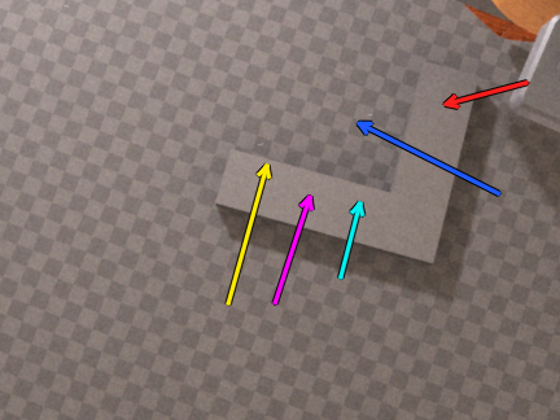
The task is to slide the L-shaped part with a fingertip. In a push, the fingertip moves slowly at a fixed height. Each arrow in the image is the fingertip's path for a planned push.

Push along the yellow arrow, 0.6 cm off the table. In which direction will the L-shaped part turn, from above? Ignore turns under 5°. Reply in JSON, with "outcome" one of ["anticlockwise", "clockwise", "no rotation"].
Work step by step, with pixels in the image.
The push goes from [228, 303] to [266, 165].
In the image, it goes mostly up.
The center of mass is at [370, 179].
The push's line passes left of the center of mass.
Pushing up, left of the center of mass, turns it clockwise.
Answer: {"outcome": "clockwise"}
